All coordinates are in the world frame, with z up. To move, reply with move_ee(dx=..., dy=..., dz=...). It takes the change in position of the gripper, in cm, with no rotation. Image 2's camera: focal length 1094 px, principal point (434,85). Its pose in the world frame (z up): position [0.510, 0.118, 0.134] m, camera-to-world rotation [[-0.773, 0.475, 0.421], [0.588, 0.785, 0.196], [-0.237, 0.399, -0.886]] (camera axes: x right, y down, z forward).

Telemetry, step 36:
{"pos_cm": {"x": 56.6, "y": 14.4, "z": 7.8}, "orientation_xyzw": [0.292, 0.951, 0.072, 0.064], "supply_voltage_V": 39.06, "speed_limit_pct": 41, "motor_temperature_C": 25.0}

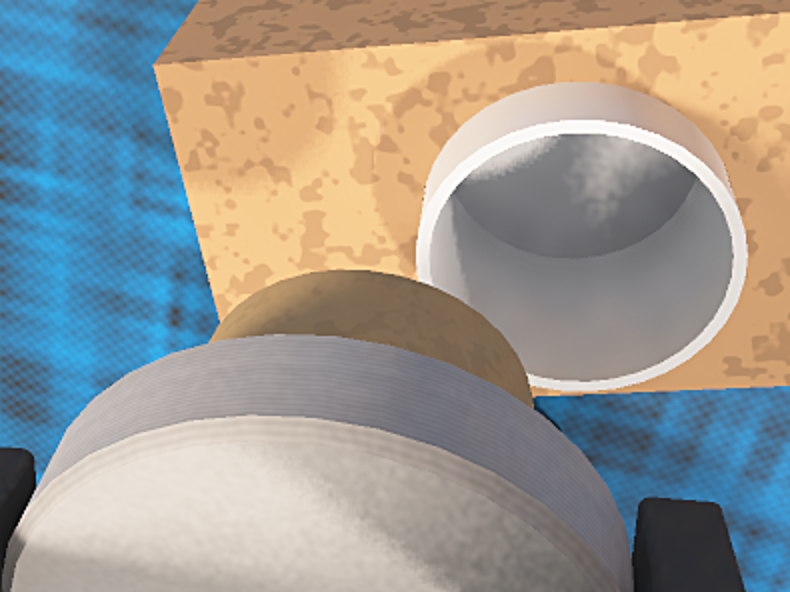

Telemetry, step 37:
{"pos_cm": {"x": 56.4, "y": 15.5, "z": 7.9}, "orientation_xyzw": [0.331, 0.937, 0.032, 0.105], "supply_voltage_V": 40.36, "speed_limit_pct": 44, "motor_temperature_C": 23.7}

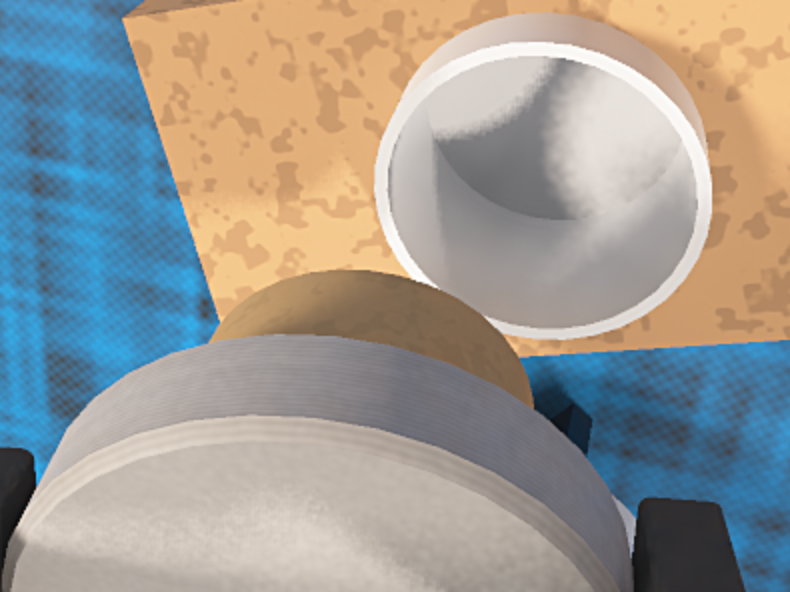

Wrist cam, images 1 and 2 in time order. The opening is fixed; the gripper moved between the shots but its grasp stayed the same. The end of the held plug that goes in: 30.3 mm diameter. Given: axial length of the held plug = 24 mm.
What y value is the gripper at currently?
15.5 cm
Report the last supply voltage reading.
40.36 V
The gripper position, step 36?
{"x": 56.6, "y": 14.4, "z": 7.8}
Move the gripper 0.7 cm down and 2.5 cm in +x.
move_ee(dx=2.5, dy=0.0, dz=-0.7)
